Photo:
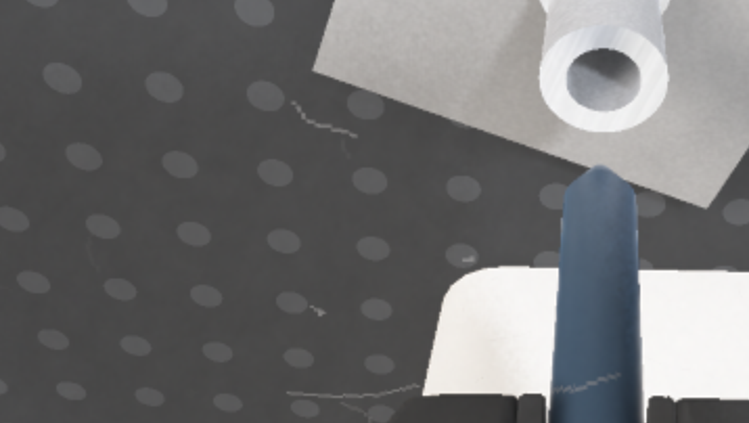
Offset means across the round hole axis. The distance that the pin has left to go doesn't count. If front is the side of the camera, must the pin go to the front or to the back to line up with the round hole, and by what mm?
To the front, 4 mm.

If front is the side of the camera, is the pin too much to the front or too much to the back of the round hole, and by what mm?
Too much to the back, 4 mm.
